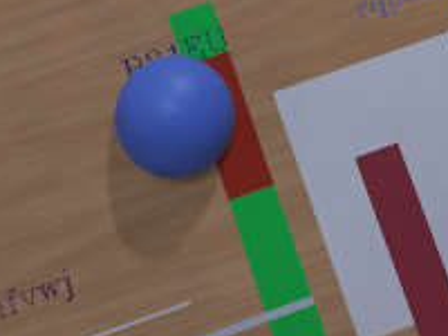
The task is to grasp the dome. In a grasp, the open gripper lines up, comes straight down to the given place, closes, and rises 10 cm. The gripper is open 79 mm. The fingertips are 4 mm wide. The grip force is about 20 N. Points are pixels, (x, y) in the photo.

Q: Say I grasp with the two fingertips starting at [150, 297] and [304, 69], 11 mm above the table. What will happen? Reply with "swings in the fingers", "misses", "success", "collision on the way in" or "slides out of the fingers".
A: misses
